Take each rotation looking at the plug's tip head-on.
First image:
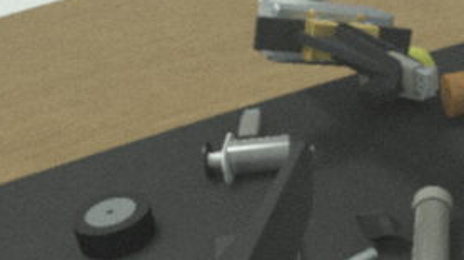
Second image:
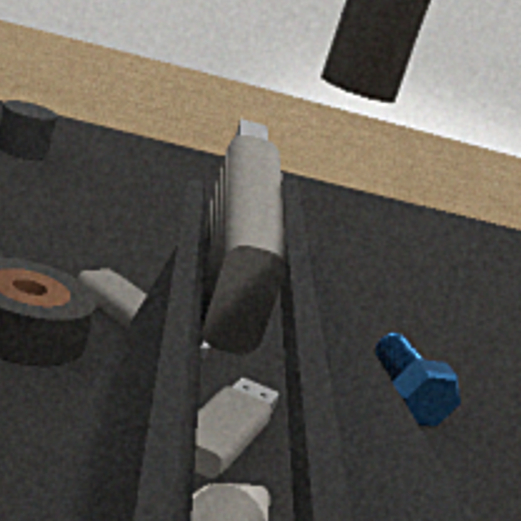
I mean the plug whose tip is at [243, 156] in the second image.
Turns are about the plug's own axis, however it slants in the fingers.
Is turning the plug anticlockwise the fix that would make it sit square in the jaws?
No
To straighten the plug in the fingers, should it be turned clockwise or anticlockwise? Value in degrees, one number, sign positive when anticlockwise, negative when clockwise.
-17
